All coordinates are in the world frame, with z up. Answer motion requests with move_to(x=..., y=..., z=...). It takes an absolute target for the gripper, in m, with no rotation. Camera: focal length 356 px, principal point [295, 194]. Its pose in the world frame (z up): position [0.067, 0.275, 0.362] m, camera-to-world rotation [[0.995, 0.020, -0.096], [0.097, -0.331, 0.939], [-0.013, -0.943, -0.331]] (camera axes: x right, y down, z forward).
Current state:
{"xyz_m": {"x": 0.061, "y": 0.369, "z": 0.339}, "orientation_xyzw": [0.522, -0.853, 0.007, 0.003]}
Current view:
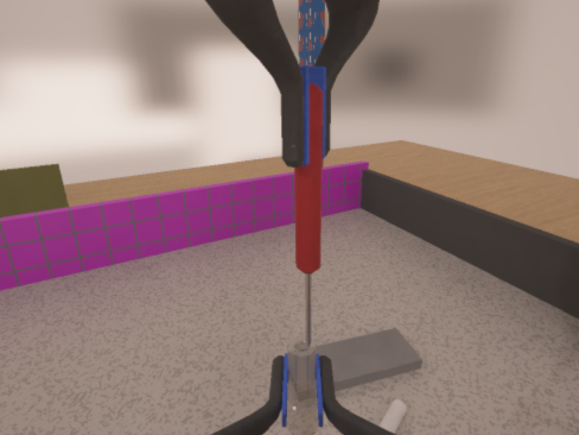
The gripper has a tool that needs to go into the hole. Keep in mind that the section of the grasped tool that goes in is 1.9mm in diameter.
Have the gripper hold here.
move_to(x=0.061, y=0.369, z=0.339)
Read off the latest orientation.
[0.522, -0.853, 0.007, 0.003]
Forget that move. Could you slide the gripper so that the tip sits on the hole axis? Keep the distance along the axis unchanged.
move_to(x=0.059, y=0.372, z=0.339)
